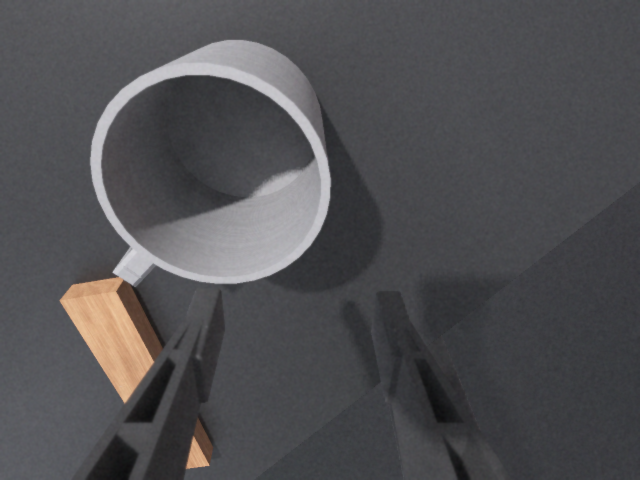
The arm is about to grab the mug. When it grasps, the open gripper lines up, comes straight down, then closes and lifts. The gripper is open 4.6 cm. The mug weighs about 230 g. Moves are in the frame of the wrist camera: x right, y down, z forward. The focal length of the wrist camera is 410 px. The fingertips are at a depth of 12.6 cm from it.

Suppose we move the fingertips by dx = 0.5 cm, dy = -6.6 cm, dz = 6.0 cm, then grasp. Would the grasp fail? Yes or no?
No

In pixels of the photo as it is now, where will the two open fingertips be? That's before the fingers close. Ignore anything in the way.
(264, 141) and (366, 144)

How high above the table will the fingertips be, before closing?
4.2 cm
